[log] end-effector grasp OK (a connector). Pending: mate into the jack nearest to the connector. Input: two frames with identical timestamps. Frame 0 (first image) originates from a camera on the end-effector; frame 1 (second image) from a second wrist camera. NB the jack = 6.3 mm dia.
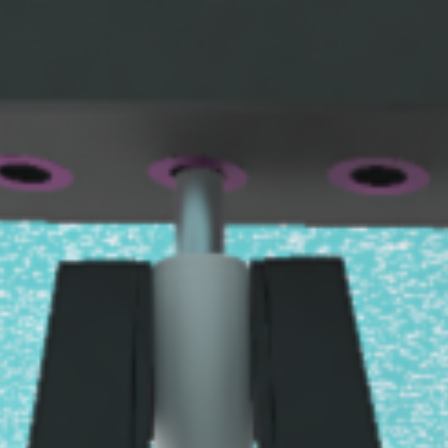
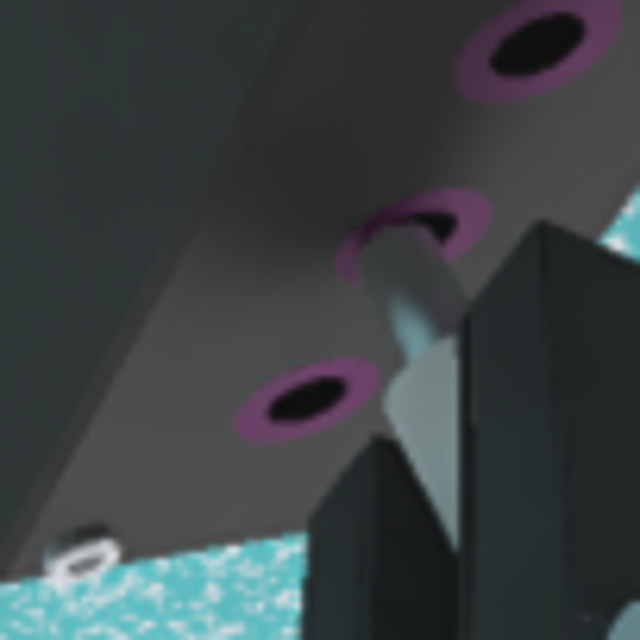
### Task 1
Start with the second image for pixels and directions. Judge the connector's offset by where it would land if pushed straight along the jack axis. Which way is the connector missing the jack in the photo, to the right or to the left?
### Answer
It's missing it to the left.
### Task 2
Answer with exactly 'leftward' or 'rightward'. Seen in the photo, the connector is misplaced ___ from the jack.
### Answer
leftward
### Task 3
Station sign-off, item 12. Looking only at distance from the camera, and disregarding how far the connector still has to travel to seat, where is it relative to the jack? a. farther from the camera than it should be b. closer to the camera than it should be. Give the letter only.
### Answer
b
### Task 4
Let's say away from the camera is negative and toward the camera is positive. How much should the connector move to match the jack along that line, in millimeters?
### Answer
-1.8 mm
